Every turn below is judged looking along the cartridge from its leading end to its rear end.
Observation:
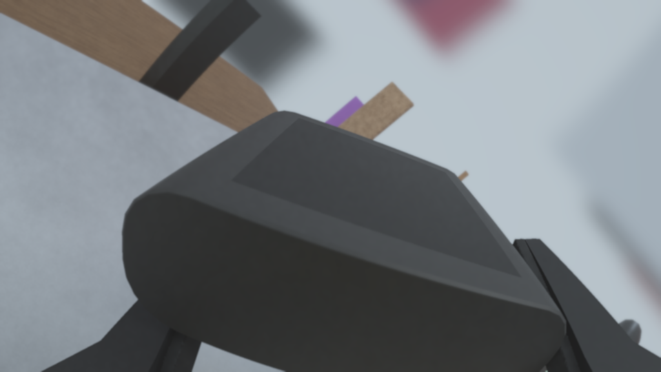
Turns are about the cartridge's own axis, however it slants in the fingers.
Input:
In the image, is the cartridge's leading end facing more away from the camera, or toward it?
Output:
away
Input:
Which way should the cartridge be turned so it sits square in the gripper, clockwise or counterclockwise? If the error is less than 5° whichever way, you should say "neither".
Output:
clockwise
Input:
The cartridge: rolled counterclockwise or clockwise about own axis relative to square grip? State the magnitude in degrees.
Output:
counterclockwise, 20.3°
